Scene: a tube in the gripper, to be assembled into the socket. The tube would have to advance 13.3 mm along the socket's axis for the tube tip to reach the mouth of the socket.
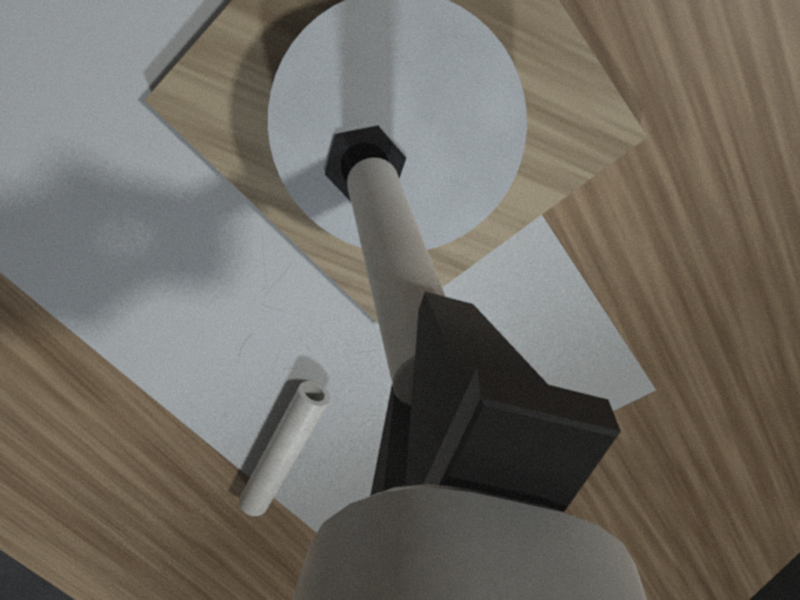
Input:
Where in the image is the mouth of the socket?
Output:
[365, 167]
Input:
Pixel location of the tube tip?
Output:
[372, 182]
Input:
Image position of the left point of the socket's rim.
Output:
[340, 161]
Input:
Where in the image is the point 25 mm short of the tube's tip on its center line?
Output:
[383, 215]
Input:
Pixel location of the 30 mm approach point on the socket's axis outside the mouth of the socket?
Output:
[358, 193]
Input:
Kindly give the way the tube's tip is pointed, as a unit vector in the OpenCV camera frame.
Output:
[-0.17, -0.60, 0.78]
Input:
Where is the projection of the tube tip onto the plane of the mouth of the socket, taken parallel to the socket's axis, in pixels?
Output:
[374, 171]
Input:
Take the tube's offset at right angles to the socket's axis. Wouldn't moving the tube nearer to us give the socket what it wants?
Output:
Yes
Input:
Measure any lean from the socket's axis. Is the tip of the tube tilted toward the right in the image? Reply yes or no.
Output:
no
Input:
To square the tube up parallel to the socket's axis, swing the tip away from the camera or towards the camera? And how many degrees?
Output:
away, 5.1°
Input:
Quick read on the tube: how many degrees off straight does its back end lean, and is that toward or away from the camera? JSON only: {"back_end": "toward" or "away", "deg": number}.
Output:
{"back_end": "away", "deg": 5.1}
